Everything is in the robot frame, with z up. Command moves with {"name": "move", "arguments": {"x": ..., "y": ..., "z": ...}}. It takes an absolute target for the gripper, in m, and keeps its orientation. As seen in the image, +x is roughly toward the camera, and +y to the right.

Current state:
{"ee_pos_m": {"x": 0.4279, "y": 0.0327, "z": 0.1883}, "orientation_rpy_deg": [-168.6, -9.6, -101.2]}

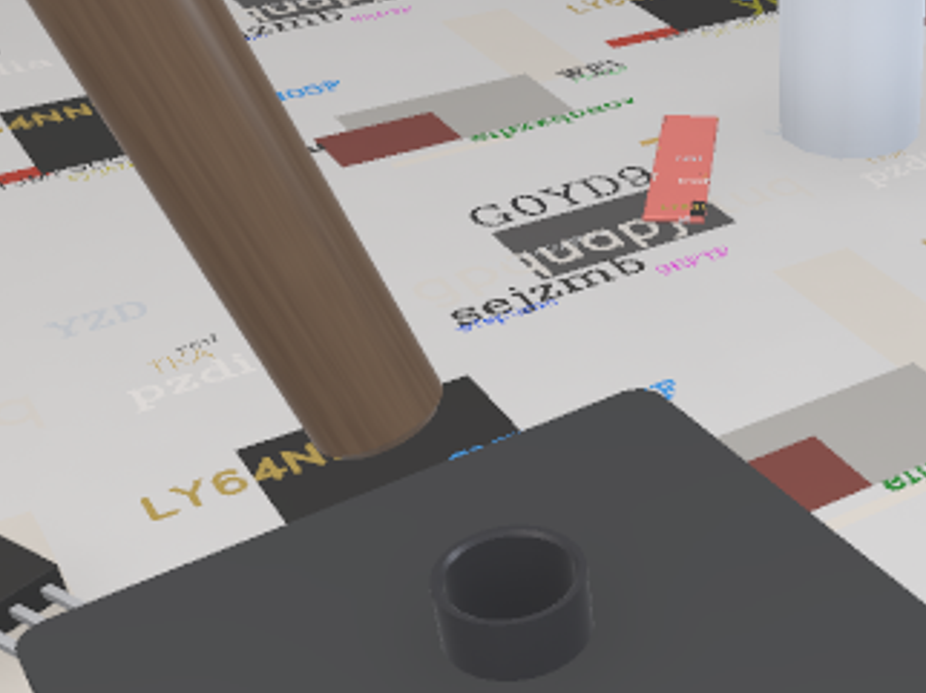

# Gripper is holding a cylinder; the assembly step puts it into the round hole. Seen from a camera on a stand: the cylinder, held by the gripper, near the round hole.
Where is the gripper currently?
{"x": 0.4279, "y": 0.0327, "z": 0.1883}
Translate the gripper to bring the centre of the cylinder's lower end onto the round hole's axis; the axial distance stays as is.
{"name": "move", "arguments": {"x": 0.4257, "y": 0.0471, "z": 0.1883}}
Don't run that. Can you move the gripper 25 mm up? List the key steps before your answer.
Now at {"x": 0.4279, "y": 0.0327, "z": 0.1883}
Move by {"x": 0.0000, "y": 0.0000, "z": 0.0250}
x: 0.4279 + 0.0000 = 0.4279
y: 0.0327 + 0.0000 = 0.0327
z: 0.1883 + 0.0250 = 0.2133
So: {"name": "move", "arguments": {"x": 0.4279, "y": 0.0327, "z": 0.2133}}
